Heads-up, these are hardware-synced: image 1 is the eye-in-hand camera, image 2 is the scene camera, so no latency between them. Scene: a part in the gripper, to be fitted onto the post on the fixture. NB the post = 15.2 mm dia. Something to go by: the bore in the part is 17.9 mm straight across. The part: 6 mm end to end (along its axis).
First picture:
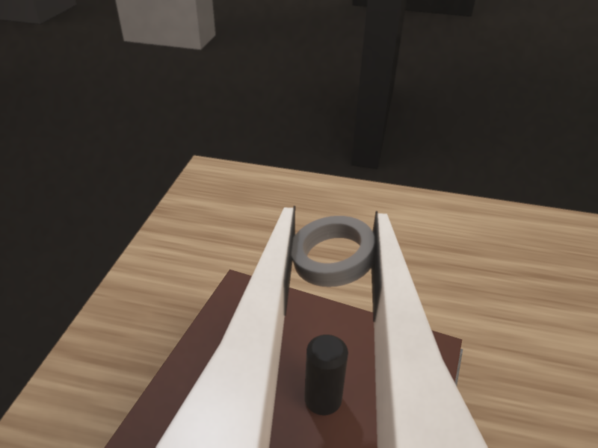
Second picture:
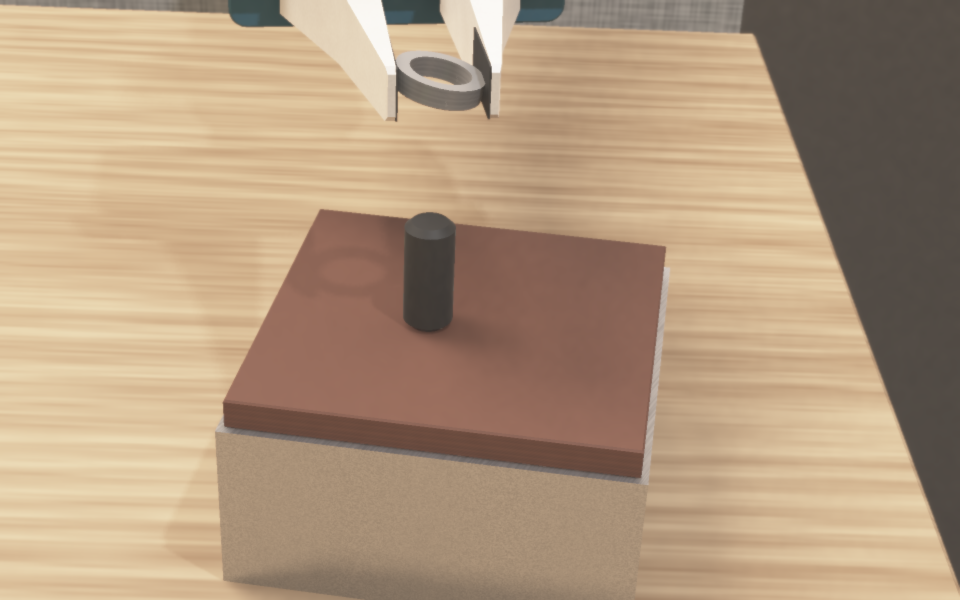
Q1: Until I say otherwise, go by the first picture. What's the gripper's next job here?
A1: Swing the part's back end 11.9° right, pivoting on its bottom. Shift the part 3 mm toward the camera. Then push it straight on.
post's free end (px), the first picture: (327, 348)
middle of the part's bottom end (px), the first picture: (334, 257)
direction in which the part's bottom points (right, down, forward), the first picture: [0.18, 0.77, 0.62]
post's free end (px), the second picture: (430, 221)
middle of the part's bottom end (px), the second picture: (435, 90)
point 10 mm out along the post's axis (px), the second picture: (431, 190)
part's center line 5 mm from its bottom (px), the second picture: (440, 74)
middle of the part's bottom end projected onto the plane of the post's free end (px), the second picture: (432, 225)
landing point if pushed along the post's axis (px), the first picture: (327, 342)
